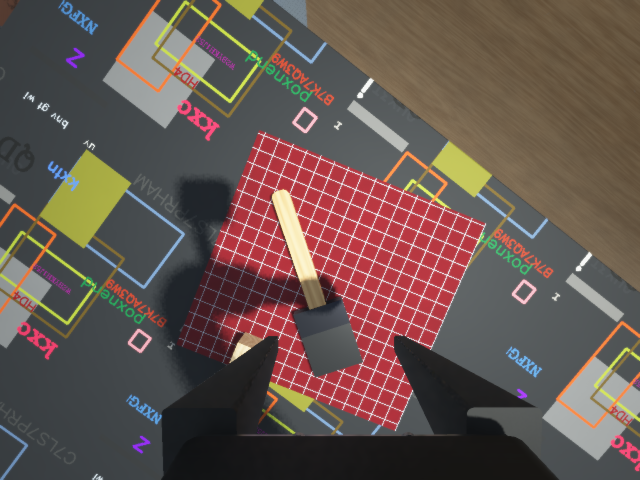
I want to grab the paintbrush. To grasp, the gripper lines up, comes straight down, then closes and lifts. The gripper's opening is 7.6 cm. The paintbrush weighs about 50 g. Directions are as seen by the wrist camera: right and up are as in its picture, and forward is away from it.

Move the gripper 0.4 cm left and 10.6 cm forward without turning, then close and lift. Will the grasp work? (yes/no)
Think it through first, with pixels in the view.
Open fingertips: (290, 304) and (362, 304)
Their height above the table: 0.7 cm
Way in: clear.
The fingers overlap it by 0.6 cm from their tips.
Width at the pads: 4.0 cm
Once gripped, the pads press on it about 20° from head-on.
Weight: about 50 g
Center of mass: (316, 302), 0.8 cm horizontally from the middle of where it's gripped
The pads can hold that.
Answer: yes

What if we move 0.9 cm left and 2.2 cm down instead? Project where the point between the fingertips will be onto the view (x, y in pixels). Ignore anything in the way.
(322, 376)

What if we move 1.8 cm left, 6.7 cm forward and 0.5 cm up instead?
(312, 308)

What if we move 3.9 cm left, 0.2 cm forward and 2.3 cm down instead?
(277, 375)

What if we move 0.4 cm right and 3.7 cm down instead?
(342, 399)
